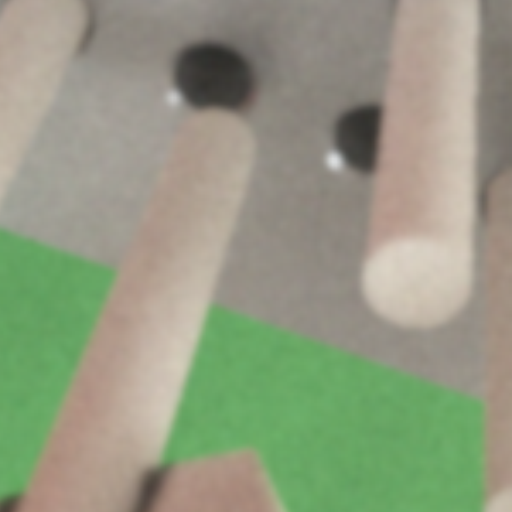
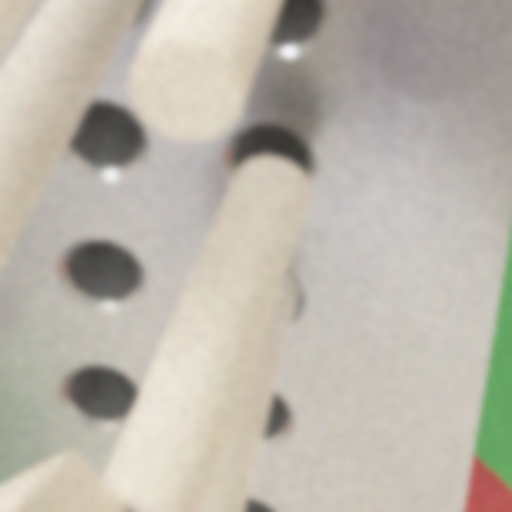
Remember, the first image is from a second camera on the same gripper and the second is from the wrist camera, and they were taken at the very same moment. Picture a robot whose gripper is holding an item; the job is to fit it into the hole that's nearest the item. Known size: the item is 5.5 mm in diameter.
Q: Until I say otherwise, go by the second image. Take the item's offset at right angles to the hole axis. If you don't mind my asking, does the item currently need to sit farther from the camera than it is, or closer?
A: farther
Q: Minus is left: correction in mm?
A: -0.7 mm
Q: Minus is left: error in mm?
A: 0.7 mm
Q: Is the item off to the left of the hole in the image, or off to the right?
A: It's off to the right.
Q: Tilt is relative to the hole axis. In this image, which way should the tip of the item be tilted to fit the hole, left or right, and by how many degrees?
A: Left, 3 degrees
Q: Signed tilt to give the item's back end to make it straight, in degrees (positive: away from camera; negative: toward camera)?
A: -3°
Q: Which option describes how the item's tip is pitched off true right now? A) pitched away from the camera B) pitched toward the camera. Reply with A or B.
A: B
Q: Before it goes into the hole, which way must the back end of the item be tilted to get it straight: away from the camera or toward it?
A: The back end must be tilted 3° toward the camera.
